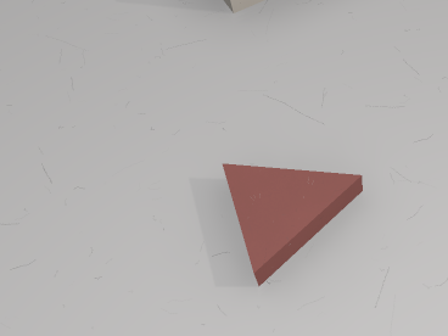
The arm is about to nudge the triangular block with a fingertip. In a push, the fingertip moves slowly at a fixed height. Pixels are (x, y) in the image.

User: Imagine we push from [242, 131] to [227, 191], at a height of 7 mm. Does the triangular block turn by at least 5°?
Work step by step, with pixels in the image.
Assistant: In the image, it goes mostly down.
The center of mass is at [281, 209].
The push's line passes left of the center of mass.
Pushing down, left of the center of mass, turns it counterclockwise.
Answer: Yes.
